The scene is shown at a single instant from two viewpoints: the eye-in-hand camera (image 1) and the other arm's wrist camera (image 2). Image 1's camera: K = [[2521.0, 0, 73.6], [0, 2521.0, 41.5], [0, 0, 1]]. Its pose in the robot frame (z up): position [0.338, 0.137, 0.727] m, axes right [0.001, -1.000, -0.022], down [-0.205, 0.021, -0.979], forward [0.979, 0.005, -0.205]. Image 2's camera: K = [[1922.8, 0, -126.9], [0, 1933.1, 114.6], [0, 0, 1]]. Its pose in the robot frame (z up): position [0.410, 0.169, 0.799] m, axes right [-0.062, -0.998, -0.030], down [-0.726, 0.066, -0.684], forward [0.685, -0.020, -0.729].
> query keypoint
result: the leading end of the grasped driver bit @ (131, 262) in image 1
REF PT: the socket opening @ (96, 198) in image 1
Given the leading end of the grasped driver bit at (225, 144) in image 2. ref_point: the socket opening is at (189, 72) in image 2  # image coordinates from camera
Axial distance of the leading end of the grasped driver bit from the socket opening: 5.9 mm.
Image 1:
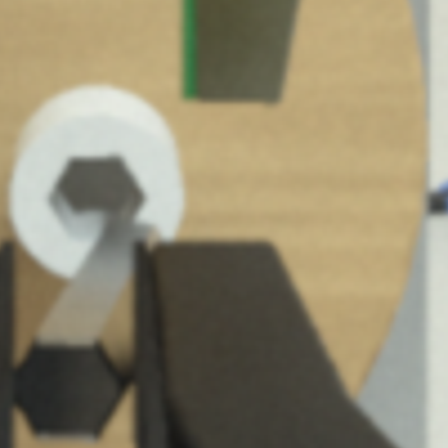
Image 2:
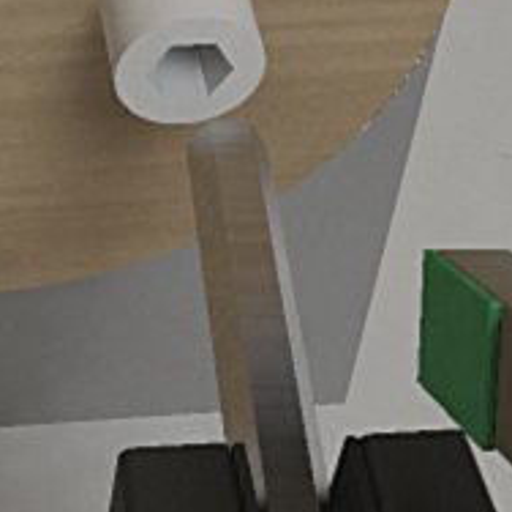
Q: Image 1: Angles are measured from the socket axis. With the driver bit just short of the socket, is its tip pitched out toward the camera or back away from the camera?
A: Back away from the camera

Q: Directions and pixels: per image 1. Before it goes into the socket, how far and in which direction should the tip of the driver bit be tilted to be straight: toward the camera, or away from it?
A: 8° toward the camera

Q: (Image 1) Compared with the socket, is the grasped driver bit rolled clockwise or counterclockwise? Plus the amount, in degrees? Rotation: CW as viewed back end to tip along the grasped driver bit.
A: Clockwise, 1°

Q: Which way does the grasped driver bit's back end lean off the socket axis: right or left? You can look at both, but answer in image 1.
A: Left

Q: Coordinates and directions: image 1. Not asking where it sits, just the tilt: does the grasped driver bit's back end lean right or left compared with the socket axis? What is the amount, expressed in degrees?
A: Left, 5°

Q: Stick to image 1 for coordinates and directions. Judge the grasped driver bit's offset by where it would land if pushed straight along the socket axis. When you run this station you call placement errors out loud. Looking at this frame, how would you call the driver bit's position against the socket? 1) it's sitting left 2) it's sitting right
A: 2

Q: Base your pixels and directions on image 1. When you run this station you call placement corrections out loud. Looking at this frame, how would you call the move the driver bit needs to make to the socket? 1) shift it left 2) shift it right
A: 1
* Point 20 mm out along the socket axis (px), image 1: (99, 273)
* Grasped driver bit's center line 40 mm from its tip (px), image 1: (79, 363)
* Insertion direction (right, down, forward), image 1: [0.00, -0.20, 0.98]
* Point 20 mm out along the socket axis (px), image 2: (231, 243)
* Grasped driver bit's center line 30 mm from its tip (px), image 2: (265, 392)
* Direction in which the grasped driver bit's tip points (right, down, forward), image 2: [0.04, -0.63, 0.78]
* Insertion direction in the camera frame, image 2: [-0.06, -0.73, 0.68]
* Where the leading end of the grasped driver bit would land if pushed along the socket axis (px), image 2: (213, 96)
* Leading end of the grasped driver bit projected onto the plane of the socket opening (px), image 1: (129, 240)

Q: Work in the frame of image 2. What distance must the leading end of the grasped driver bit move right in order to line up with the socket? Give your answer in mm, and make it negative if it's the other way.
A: -1.5

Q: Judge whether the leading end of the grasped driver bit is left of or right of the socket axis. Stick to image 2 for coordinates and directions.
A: Right
